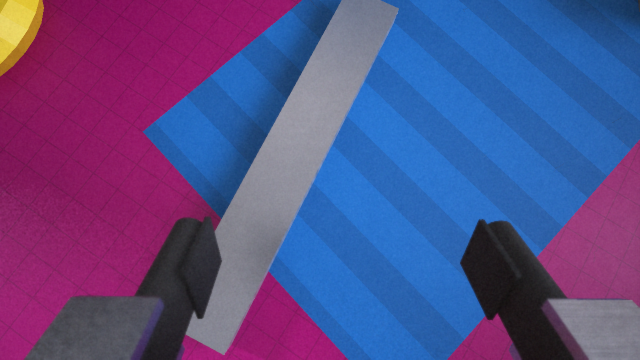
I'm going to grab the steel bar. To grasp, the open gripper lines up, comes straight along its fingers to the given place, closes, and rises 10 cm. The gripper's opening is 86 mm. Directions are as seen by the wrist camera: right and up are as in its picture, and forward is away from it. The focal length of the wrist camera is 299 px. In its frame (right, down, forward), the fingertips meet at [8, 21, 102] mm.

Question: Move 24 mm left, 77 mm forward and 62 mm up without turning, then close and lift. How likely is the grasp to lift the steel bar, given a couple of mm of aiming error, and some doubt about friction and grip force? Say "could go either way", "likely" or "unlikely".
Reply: unlikely

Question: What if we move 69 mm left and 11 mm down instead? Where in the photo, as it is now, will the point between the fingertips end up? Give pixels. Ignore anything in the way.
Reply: [140, 272]

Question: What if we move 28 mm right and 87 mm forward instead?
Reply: [377, 212]
